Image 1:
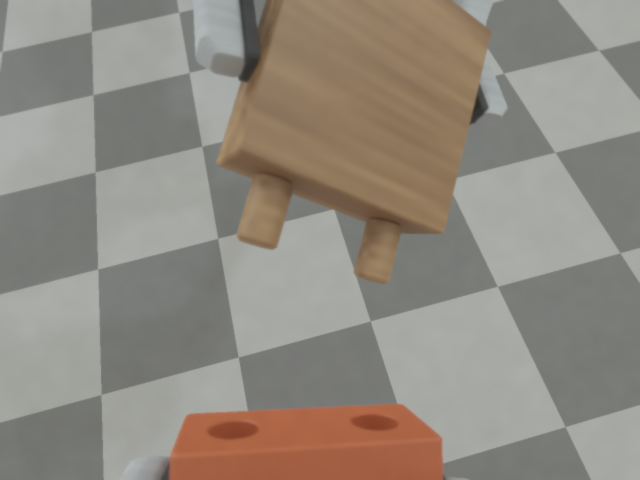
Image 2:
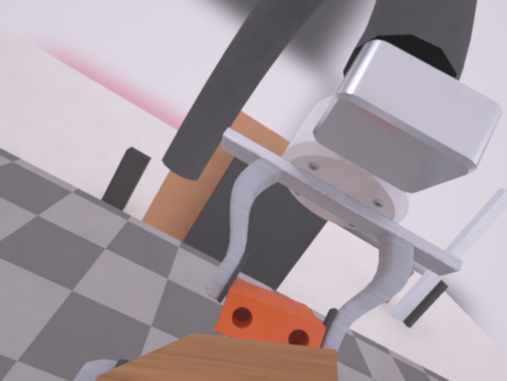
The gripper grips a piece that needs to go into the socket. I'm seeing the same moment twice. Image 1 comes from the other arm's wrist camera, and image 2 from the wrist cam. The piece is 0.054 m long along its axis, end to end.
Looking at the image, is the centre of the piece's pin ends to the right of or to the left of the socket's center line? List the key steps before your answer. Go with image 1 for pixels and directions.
Tip at (317, 263), socket at (306, 424)
Gap along the axis ≈ 26.7 mm
Pushed straight in, it lands at (315, 419)
Its miss has a component of 9.1 px to the right
Scale that way ≈ 5.94 px/mm
Offset = 9.1 / 5.94 = 1.5 mm
Answer: right

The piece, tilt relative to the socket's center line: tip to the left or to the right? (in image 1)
left

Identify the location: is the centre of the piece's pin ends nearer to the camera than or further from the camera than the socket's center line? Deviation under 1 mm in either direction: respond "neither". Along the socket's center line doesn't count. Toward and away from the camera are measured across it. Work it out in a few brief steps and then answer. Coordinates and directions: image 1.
Image 1: tip at (317, 263), socket at (306, 424)
Image 2: tip at (267, 356), socket at (270, 329)
Let g be the gap along the axis, d the offset away from image 1's camera, and s the offset to the right in image 1
s ≈ 1.5 mm
In image 1 it looks 25.9 mm out along the axis: 0.94 g + 0.34 d = 25.9
In image 2 it looks -2.7 mm across the axis (right is positive): -0.69 d - 0.73 s = -2.7
Solving: g = 26.7 mm, d = 2.3 mm
Answer: further

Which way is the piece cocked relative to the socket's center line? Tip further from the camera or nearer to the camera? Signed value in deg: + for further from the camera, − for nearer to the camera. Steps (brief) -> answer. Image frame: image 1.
If it were straight, the piece would be seen about 91° from end-on
It's seen about 94° from end-on
Its back end leans 94 - 91 = 3° further from the camera, so its tip points nearer to the camera
Answer: -3

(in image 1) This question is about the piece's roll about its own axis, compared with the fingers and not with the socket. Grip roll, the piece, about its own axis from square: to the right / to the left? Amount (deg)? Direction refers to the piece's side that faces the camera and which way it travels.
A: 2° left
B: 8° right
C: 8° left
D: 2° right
D

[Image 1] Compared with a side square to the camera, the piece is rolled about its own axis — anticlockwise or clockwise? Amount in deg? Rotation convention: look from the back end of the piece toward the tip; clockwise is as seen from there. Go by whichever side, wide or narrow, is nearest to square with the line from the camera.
28° anticlockwise

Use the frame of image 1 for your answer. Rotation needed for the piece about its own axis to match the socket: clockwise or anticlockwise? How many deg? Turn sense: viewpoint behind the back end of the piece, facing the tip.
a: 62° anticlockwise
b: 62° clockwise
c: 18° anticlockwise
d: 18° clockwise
d
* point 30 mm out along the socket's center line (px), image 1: (308, 243)
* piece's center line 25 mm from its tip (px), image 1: (352, 131)
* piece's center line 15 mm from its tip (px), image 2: (256, 371)
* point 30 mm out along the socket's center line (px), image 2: (276, 356)
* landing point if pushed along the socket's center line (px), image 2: (263, 332)

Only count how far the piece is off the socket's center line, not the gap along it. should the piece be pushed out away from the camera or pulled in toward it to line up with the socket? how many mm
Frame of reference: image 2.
pulled in toward the camera, 0.8 mm

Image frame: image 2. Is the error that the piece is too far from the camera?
Yes
